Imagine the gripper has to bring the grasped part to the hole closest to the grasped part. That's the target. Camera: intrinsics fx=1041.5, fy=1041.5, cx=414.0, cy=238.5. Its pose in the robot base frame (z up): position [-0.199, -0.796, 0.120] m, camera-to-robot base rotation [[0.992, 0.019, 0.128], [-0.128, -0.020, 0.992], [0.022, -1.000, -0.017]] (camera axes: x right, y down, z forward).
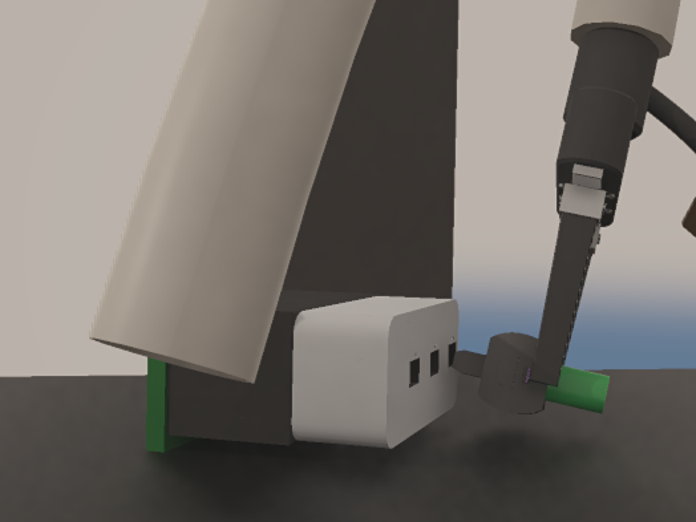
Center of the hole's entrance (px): [452, 354]
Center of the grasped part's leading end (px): [454, 359]
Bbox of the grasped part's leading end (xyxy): [451, 351, 457, 368]
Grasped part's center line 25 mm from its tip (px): [496, 369]
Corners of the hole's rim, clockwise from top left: [448, 344], [456, 341], [455, 363], [448, 367]
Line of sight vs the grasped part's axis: 83.1 degrees
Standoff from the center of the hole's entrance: 3.1 mm
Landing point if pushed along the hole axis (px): [449, 359]
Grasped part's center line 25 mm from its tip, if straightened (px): [496, 362]
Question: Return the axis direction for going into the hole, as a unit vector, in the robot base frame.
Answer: [-0.92, 0.40, 0.00]
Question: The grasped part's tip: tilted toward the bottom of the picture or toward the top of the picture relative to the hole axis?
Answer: Up
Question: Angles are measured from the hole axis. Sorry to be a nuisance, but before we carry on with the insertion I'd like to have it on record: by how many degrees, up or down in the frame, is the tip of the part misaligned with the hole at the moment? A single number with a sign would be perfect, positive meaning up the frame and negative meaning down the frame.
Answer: +9.7°
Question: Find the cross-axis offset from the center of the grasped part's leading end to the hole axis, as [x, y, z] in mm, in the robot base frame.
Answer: [2.2, 5.1, 2.4]
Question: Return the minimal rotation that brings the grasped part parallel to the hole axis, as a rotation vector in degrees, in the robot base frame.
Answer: [-4, -10, -5]
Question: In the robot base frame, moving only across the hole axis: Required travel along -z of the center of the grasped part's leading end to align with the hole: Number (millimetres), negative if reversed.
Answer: -2.4
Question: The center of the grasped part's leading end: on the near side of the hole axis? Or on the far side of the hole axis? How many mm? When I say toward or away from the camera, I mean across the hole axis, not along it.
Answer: Can't tell exactly from this view: somewhere between 16.0 mm to the near side and 2.0 mm to the near side. A closer look or another angle would help.
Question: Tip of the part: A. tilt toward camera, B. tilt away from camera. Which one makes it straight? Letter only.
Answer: B
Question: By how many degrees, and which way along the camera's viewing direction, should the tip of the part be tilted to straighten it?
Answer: 6.7° away from the camera
